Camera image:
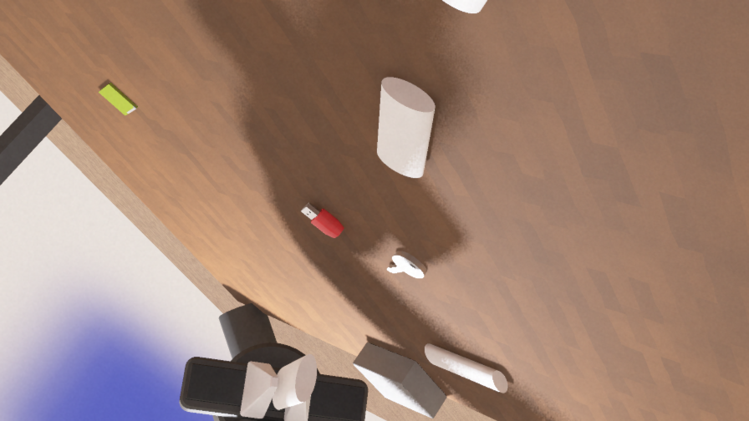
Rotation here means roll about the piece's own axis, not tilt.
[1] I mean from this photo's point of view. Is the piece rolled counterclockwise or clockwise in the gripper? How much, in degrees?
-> 3 degrees clockwise
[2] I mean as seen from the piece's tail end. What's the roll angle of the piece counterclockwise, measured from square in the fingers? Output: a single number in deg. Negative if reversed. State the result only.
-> 3
